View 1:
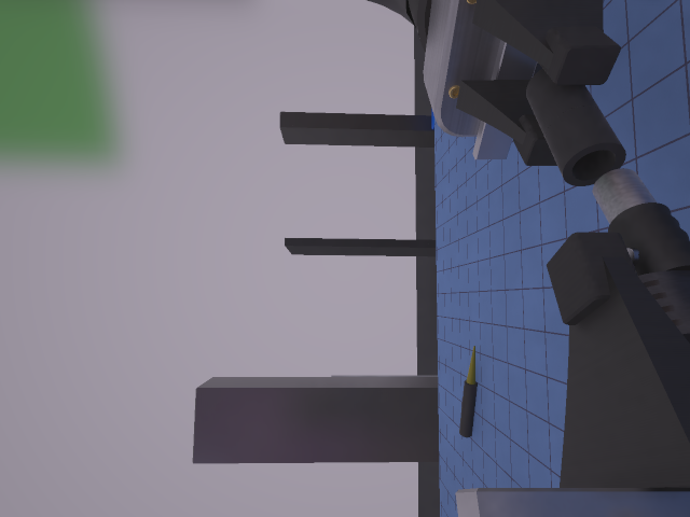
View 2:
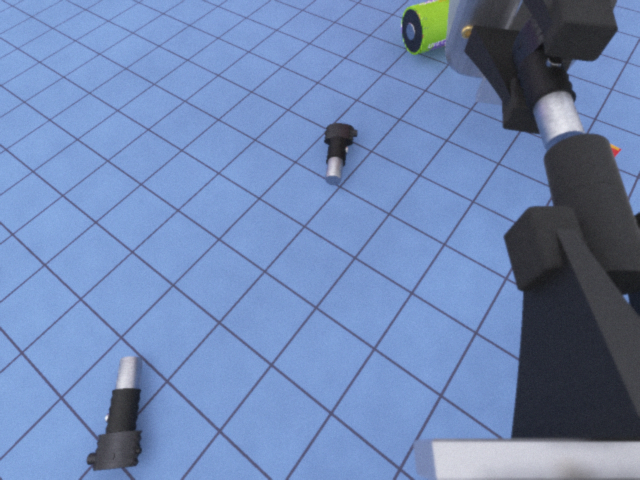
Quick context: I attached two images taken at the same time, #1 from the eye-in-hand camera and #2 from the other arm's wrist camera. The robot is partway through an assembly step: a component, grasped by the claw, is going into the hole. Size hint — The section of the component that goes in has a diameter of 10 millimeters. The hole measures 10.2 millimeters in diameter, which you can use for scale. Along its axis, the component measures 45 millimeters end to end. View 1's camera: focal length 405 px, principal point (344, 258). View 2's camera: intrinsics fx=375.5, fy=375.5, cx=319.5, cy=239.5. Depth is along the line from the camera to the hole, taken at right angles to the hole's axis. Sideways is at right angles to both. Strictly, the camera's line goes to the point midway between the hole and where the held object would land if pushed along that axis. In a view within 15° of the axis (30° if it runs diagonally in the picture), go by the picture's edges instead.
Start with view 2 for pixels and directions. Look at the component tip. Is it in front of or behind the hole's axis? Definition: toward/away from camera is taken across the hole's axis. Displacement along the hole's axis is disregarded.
Behind
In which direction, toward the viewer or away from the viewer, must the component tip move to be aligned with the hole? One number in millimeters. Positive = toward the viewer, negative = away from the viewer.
+2.3
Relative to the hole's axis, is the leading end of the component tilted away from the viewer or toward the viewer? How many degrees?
Away, 6°
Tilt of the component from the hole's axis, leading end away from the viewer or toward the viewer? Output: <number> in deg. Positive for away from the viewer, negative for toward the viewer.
+6
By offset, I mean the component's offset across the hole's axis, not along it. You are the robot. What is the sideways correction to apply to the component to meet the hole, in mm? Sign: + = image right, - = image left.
+1.6 mm
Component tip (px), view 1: (614, 184)
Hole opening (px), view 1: (593, 165)
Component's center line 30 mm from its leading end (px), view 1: (672, 276)
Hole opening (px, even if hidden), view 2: (575, 154)
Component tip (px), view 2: (565, 142)
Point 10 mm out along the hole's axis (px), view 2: (568, 126)
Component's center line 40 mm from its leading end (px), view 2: (532, 46)
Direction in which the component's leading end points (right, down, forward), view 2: [-0.02, 0.90, -0.44]
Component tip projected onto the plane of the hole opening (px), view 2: (569, 161)
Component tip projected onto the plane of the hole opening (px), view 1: (604, 165)
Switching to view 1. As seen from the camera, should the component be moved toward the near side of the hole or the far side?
near
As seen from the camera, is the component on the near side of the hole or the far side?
far
